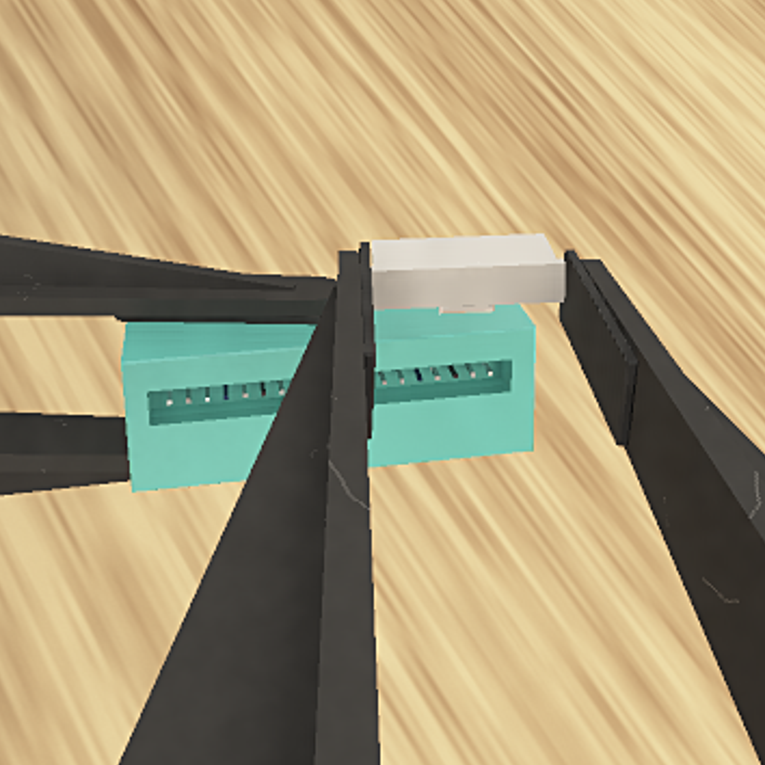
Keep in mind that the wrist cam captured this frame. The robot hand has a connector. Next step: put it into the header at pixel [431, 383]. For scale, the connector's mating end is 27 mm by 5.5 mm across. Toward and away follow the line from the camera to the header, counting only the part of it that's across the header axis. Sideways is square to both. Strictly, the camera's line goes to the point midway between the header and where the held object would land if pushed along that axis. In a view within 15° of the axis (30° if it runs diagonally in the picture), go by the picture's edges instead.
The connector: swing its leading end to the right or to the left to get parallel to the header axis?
left
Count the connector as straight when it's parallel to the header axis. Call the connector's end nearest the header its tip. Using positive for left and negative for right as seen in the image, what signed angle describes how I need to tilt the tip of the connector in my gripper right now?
7°
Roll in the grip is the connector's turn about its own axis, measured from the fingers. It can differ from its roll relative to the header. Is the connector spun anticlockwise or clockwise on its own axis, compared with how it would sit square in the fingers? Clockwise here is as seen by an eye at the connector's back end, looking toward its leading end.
anticlockwise
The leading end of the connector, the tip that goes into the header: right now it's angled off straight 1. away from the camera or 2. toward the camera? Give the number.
1
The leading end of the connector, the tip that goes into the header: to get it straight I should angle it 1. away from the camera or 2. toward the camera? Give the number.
2
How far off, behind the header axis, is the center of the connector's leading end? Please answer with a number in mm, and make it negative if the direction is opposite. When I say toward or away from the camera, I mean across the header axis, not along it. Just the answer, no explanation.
-19.5
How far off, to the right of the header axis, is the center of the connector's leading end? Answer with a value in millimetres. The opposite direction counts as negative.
13.8
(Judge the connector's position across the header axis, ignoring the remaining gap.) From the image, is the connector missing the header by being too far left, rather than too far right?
No
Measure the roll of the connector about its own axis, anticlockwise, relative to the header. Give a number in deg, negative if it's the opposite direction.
1
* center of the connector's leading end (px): x=457, y=252
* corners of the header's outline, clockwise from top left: x=347, y=373, x=511, y=359, x=511, y=391, x=348, y=407
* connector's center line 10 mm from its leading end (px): x=464, y=275
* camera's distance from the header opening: 18.9 cm
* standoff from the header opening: 3.1 mm
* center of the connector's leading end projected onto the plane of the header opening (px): x=453, y=246
